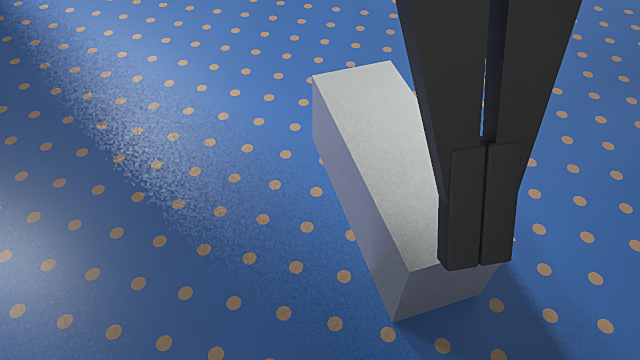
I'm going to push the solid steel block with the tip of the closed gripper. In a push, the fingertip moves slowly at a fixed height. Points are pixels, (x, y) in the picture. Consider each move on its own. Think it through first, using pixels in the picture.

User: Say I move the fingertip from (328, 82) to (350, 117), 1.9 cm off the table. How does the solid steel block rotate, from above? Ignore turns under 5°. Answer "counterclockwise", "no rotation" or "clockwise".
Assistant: Center of mass: (391, 178)
The line of the push goes through the center of mass.
That leaves almost no lever to turn it.
Answer: no rotation

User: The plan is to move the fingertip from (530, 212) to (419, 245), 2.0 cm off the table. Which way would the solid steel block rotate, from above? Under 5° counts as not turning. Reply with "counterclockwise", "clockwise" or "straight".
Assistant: Center of mass: (391, 178)
Looking along the push, its line passes 3.2 cm left of the center of mass.
Pushing on the left turns it clockwise.
Answer: clockwise

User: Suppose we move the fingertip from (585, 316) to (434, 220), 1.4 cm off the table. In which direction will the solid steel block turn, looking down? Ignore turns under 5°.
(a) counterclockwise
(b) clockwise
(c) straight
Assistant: Center of mass: (391, 178)
Looking along the push, its line passes 0.2 cm left of the center of mass.
The fingertip meets that side 59° from head-on, so it slides along it, and the force ends up left of the center of mass.
That turns it clockwise.
Answer: b
